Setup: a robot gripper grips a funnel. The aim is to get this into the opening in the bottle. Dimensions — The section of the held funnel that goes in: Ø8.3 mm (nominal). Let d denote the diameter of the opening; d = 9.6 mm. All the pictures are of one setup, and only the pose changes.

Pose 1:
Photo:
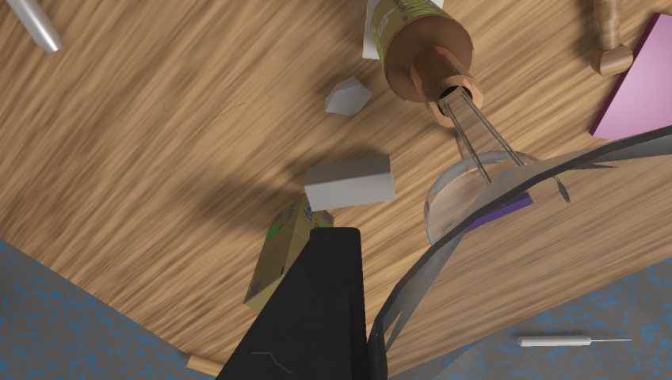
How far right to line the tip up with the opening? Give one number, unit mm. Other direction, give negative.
-0.1
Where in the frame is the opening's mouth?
(455, 102)

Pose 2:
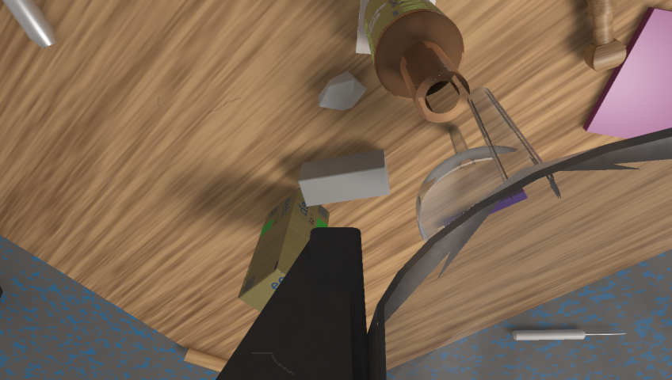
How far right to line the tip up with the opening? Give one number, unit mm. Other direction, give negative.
-9.9
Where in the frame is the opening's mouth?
(442, 97)
